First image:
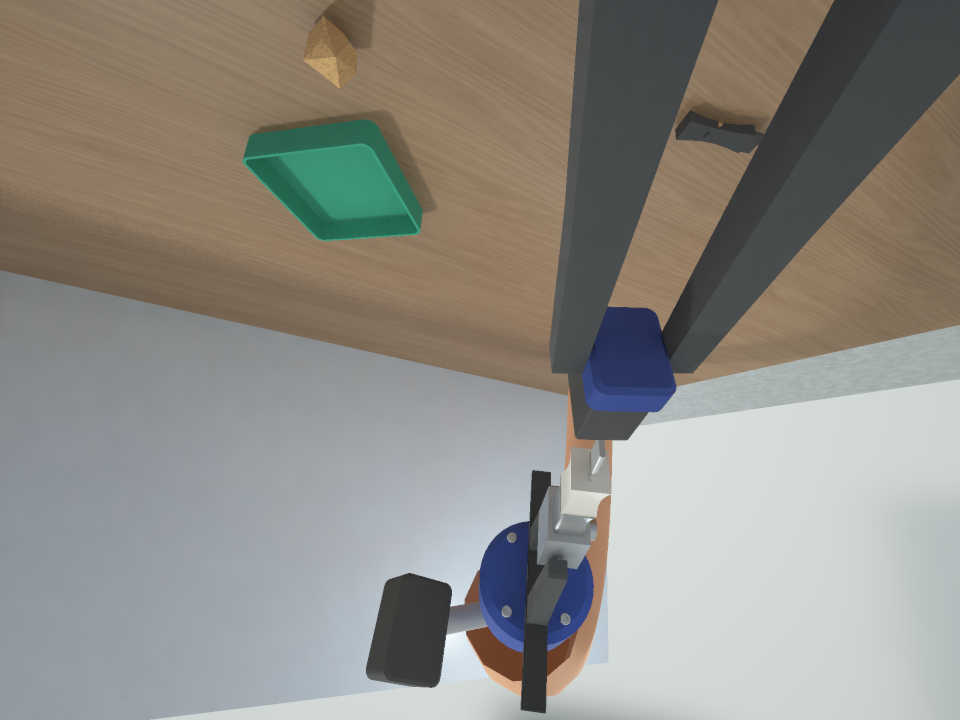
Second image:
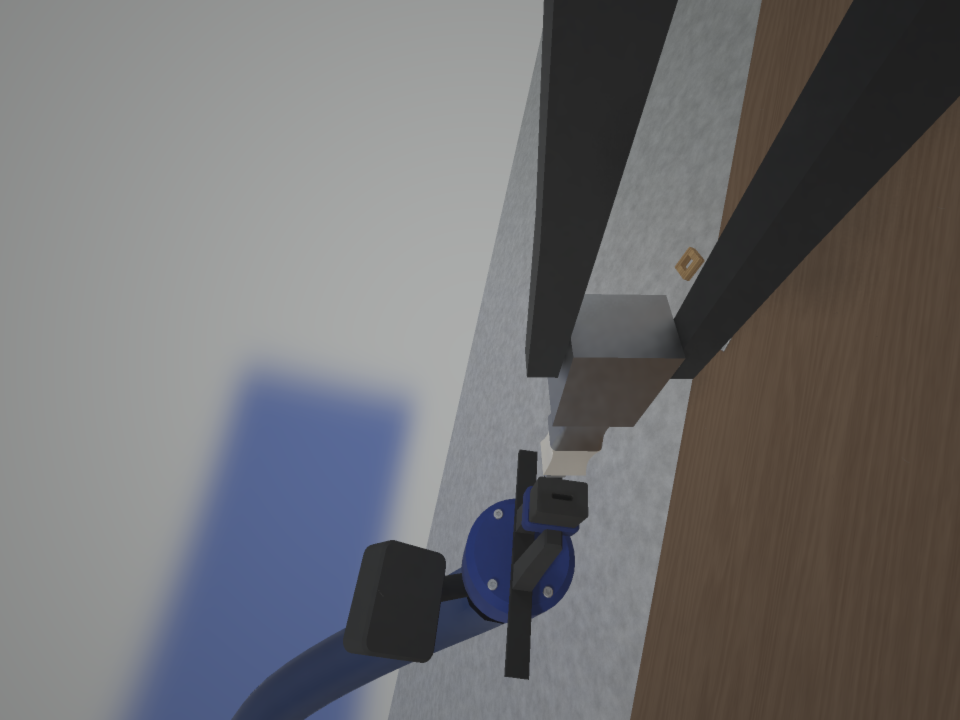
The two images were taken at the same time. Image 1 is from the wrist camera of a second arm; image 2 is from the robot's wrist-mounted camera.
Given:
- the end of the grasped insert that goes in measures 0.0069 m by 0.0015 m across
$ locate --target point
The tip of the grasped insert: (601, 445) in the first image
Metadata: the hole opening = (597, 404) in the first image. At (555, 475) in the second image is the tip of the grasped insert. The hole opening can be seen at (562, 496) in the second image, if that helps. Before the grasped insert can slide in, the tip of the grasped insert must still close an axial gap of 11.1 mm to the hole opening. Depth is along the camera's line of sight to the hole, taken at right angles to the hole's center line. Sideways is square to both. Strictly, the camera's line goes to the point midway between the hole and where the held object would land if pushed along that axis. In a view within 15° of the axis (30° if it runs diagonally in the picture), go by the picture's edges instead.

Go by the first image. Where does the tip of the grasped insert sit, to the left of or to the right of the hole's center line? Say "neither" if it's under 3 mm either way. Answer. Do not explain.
right
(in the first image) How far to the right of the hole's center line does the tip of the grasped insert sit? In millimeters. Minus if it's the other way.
6
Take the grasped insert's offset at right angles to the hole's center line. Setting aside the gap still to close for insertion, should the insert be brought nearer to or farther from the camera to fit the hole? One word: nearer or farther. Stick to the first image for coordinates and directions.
farther
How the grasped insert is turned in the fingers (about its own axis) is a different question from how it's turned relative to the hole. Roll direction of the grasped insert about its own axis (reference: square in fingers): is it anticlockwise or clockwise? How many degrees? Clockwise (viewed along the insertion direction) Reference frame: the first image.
0.0°
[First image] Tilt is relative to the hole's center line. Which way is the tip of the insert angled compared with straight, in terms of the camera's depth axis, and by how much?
Away from the camera, 2.1°
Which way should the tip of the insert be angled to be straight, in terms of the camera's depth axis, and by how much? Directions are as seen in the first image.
Toward the camera, 2.1°
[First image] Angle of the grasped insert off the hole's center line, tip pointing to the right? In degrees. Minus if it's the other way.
-3.7
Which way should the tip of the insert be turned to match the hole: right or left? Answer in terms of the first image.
Right
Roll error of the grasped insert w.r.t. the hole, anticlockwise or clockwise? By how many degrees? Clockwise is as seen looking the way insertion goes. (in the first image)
6.2° anticlockwise
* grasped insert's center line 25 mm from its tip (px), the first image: (583, 484)
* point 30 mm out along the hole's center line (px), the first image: (571, 454)
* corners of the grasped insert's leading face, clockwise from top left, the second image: (544, 473), (565, 473), (565, 477), (544, 477)
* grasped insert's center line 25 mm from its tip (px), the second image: (569, 444)
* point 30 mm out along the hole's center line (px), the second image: (587, 468)
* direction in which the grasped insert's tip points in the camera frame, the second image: [-0.02, 0.56, 0.83]
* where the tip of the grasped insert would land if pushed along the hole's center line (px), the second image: (548, 485)
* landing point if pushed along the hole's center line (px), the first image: (614, 425)
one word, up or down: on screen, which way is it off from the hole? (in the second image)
up
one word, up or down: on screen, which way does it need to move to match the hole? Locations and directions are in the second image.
down
